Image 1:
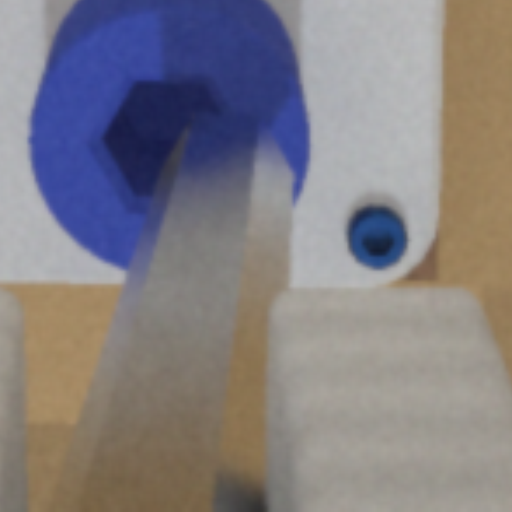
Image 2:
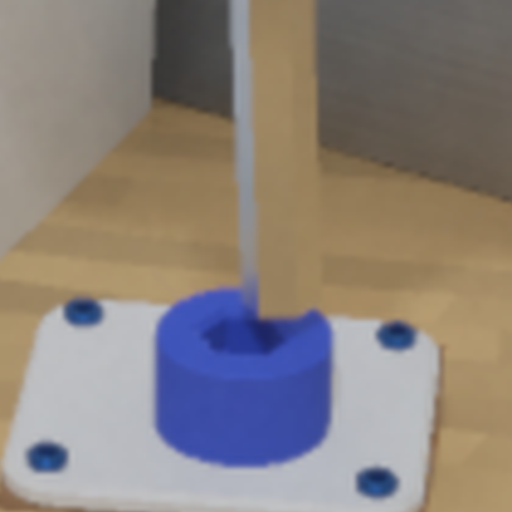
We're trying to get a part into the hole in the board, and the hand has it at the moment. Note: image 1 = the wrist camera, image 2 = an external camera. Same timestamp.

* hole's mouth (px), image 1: (168, 144)
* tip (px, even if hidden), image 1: (228, 169)
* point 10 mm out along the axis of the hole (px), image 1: (165, 203)
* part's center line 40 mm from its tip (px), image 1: (179, 433)
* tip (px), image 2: (282, 307)
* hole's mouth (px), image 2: (244, 330)
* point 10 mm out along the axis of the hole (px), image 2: (246, 257)
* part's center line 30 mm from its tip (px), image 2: (274, 68)
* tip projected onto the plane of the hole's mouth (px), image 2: (281, 334)
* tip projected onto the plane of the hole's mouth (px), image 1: (227, 148)
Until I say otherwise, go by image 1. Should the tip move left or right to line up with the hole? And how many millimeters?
left, 4.4 mm
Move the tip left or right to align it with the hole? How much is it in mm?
left, 4.4 mm
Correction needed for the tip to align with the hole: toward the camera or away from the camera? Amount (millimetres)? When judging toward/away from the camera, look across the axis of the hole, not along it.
toward, 0.2 mm
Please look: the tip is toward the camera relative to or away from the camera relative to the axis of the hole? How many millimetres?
away, 0.2 mm
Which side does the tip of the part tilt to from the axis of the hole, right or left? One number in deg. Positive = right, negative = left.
4.3
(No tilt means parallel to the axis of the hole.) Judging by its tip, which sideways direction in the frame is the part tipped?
Right
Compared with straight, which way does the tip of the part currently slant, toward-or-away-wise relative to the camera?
Away from the camera
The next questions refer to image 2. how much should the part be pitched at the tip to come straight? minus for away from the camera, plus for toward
-7.3°
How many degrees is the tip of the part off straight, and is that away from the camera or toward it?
7.3°, toward the camera
